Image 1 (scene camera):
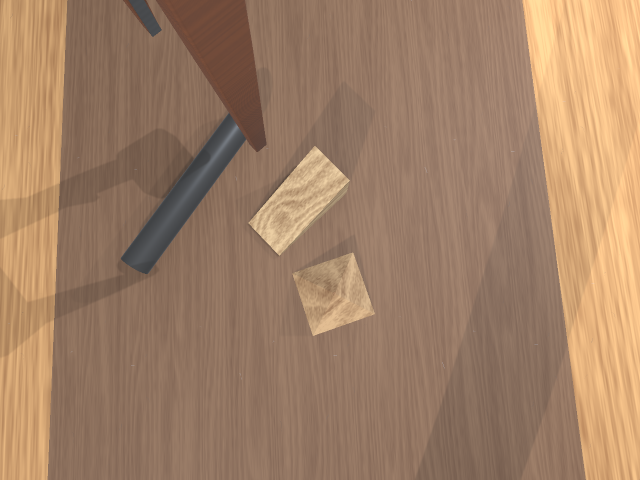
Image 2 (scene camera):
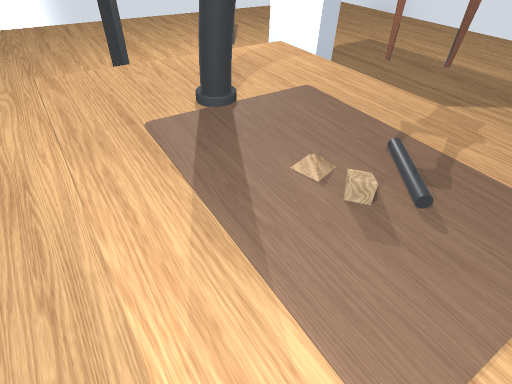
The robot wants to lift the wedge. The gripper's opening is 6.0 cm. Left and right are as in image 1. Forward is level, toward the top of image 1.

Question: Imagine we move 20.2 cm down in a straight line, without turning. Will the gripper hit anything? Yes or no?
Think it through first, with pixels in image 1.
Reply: Path of the gripper's tip: (204, 86) to (269, 203)
Height above the table: 17.9 cm to -2.3 cm
After 16.5 cm, a finger hits the wedge at (290, 218).
Answer: Yes
